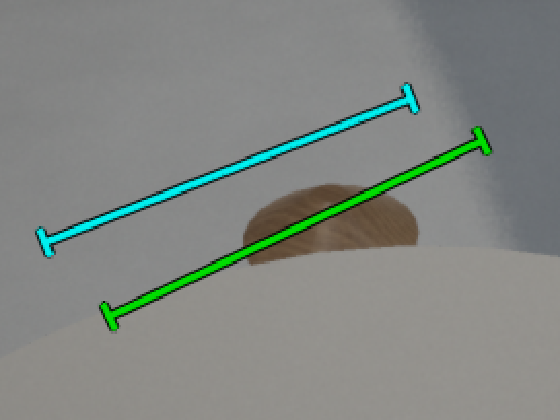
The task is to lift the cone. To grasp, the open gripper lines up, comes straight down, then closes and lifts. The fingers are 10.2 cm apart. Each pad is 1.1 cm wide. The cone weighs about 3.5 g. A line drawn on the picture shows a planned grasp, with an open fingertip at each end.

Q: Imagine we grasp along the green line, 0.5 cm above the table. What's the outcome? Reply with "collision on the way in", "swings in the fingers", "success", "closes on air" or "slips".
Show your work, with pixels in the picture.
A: Open fingertips: [109, 316] and [482, 140]
Way in: clear.
The fingers overlap it by 0.6 cm from their tips.
They meet a corner or a slope.
That's too steep for friction to hold.
Answer: slips
